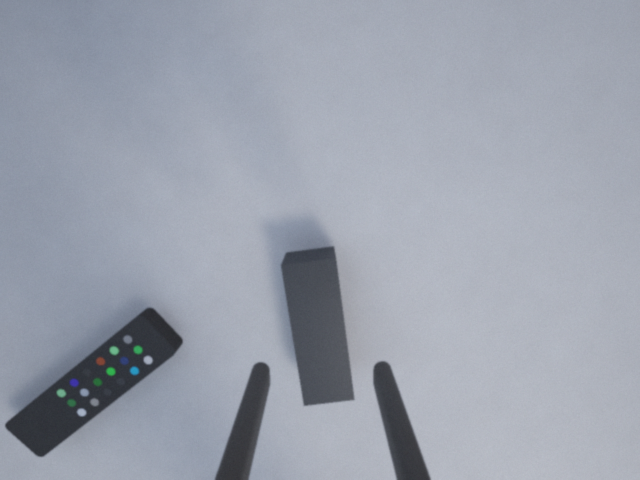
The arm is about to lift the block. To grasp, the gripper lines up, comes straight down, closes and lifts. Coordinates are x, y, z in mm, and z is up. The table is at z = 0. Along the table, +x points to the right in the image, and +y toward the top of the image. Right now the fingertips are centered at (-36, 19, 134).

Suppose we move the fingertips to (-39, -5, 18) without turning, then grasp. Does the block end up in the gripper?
Yes.

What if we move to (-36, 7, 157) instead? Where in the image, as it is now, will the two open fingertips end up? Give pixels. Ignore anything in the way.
(263, 432) and (379, 431)

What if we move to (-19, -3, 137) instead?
(306, 418) and (407, 418)
